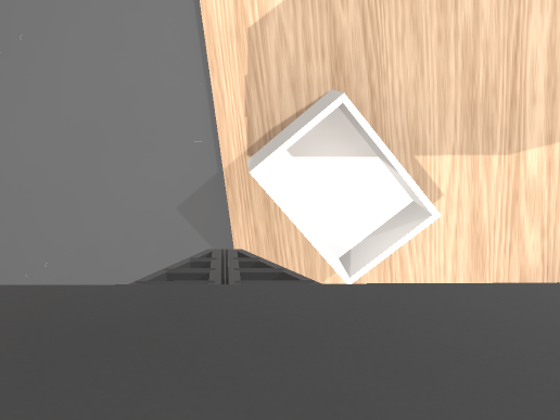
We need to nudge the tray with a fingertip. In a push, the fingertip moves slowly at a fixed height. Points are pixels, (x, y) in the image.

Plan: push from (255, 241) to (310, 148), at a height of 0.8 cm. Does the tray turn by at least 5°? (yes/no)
yes
